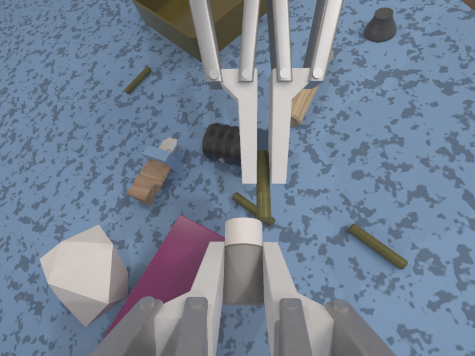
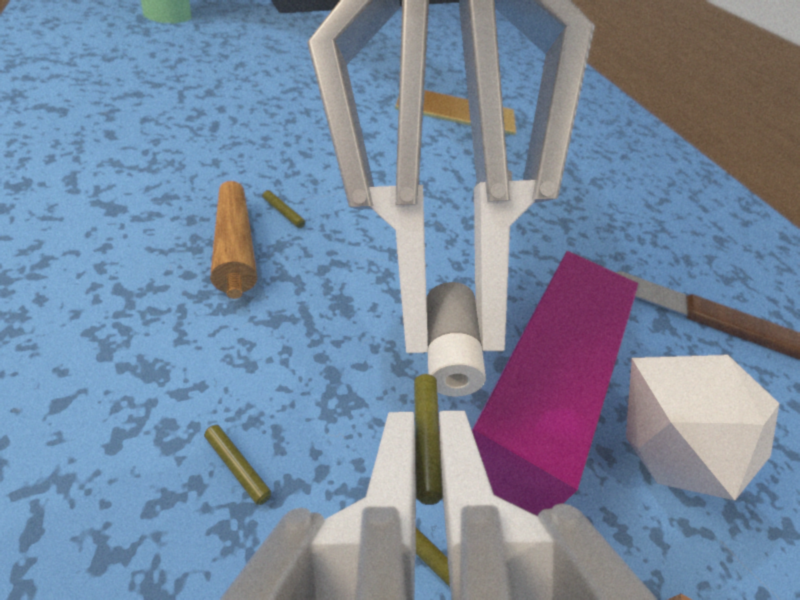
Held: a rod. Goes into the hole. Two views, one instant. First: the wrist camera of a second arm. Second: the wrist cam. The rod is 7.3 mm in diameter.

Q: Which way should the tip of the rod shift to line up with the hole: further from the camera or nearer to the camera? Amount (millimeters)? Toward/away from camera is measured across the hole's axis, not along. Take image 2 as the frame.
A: 2.4 mm further

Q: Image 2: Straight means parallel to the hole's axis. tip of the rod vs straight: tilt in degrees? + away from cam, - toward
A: +2°

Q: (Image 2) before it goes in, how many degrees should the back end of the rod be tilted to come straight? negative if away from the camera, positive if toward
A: -2°

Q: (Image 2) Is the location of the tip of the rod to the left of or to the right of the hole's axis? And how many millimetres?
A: 10.1 mm left

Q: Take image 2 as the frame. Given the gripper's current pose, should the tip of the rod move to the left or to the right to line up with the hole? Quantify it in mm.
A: 10.1 mm right

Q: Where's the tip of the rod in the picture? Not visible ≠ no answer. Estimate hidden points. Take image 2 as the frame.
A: (425,378)

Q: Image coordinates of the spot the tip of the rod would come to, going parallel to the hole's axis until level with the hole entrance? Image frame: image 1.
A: (264,221)

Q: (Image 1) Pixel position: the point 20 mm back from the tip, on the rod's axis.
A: (263,184)

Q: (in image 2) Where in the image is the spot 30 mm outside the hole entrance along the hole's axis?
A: (464,470)

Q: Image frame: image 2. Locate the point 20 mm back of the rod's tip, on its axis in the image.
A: (427,434)

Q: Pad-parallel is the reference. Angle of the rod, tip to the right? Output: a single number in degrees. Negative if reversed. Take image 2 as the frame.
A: 0

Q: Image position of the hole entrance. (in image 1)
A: (243,222)

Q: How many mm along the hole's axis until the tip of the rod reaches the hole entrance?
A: 0.2 mm

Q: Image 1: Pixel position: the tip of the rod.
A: (264,221)

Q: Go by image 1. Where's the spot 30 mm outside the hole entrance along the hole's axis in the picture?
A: (243,169)

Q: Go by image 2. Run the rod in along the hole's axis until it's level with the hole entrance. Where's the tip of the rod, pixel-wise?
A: (425,378)

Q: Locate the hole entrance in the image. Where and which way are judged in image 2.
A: (457,381)

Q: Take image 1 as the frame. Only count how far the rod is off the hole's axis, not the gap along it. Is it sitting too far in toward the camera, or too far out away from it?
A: Too far in toward the camera
